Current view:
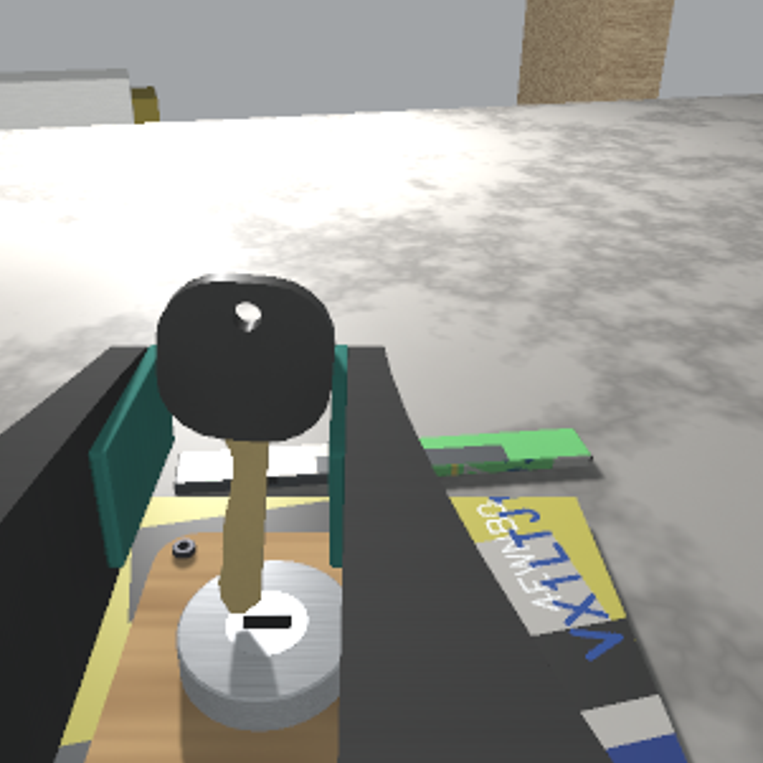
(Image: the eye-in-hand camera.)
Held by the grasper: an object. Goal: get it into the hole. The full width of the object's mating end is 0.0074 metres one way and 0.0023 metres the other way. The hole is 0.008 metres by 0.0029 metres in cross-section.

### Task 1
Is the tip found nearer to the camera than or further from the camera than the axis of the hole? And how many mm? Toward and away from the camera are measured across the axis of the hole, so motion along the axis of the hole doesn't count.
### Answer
1.9 mm further
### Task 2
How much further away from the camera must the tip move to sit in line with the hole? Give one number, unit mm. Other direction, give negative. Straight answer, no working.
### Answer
-1.9
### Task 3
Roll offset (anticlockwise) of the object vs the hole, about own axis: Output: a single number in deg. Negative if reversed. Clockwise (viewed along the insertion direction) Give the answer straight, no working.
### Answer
0
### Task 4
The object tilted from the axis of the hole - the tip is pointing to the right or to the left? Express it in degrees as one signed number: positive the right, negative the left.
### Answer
-5
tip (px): [238, 608]
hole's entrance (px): [267, 622]
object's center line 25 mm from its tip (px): [242, 482]
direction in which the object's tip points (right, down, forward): [-0.09, 0.91, 0.41]
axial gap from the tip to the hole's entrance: 1.9 mm
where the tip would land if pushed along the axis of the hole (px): [238, 617]
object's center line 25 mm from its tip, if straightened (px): [226, 485]
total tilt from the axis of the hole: 5°
